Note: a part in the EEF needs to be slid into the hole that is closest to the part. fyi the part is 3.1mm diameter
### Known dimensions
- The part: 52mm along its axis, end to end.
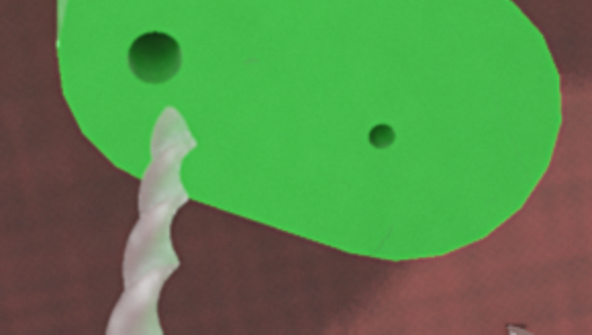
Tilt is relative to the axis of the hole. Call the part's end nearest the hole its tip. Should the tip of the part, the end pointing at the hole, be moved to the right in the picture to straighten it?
No
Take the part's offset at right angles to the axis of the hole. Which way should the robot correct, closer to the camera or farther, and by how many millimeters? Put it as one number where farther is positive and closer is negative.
-3 mm
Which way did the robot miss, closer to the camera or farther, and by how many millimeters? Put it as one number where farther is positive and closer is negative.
+3 mm
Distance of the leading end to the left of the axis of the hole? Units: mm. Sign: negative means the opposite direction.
0
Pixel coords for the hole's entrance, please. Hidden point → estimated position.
(154, 57)
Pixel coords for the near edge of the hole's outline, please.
(149, 31)
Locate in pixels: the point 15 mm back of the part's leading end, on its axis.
(156, 231)
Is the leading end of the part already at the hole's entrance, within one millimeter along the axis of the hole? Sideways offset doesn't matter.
no
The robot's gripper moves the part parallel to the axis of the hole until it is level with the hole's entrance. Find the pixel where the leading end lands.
(168, 91)
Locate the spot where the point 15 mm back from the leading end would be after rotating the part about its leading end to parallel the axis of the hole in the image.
(200, 230)
